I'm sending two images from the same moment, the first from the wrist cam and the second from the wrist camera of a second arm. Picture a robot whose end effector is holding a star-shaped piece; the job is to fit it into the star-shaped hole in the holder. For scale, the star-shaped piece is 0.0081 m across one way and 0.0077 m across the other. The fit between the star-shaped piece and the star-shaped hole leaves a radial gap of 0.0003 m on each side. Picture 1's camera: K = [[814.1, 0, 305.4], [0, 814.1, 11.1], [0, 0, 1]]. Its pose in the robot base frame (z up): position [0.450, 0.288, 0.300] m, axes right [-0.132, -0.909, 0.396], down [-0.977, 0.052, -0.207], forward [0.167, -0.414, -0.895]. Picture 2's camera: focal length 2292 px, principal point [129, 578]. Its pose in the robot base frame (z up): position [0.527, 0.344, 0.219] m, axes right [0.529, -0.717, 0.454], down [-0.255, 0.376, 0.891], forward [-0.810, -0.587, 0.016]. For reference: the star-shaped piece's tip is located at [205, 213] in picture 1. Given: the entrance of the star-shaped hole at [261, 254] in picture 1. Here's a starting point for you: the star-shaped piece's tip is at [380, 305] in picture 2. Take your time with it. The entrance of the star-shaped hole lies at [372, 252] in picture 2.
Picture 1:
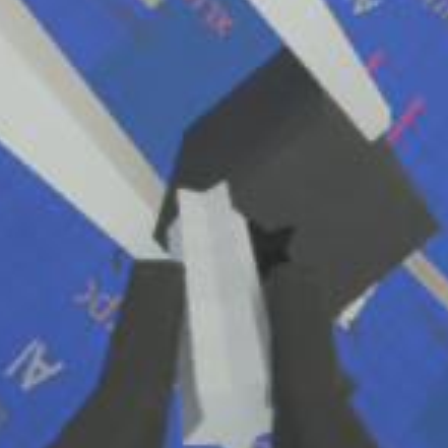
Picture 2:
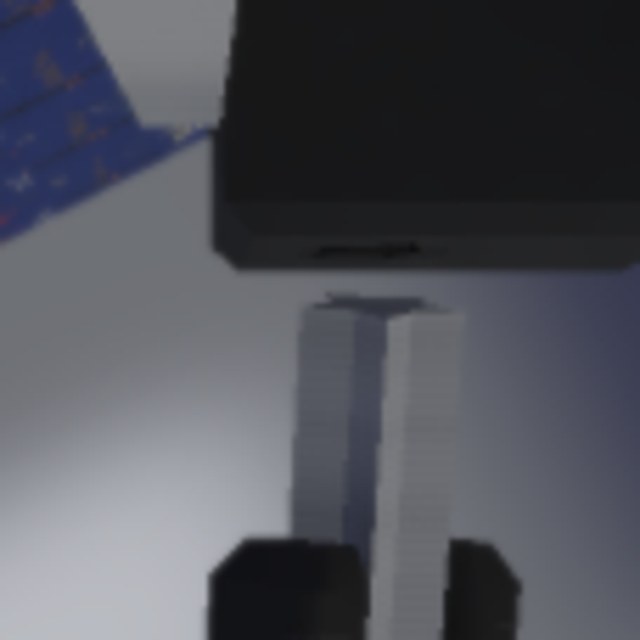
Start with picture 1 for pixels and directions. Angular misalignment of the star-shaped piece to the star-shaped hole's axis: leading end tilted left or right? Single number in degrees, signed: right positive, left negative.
-8
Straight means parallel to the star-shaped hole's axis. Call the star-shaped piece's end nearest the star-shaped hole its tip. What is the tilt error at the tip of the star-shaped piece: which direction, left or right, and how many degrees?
Left, 8°
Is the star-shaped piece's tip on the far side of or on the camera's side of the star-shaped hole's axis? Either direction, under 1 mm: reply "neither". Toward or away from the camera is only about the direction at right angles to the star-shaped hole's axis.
camera's side
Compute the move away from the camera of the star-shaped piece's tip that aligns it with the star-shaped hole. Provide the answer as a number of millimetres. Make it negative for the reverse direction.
5.9
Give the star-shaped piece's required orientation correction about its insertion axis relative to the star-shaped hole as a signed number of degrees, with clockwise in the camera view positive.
19°
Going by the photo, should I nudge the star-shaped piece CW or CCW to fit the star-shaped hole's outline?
Nudge it 19° CW.
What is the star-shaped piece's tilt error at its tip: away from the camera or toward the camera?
The tip is off by 11° toward the camera.
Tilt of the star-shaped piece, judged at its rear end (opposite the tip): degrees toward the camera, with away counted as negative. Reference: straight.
-11°
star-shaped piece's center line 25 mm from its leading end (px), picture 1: [231, 389]
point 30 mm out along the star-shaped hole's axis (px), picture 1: [267, 419]
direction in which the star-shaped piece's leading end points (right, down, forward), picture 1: [-0.20, -0.31, 0.93]
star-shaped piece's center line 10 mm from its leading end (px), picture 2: [368, 500]
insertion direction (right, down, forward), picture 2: [0.00, -1.00, -0.04]
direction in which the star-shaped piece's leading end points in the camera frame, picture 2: [0.03, -0.96, -0.27]
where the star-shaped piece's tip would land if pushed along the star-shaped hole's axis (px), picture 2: [380, 234]
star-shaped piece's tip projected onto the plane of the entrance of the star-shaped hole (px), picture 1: [206, 201]
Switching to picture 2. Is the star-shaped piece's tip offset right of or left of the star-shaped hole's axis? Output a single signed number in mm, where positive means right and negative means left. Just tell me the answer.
0.4
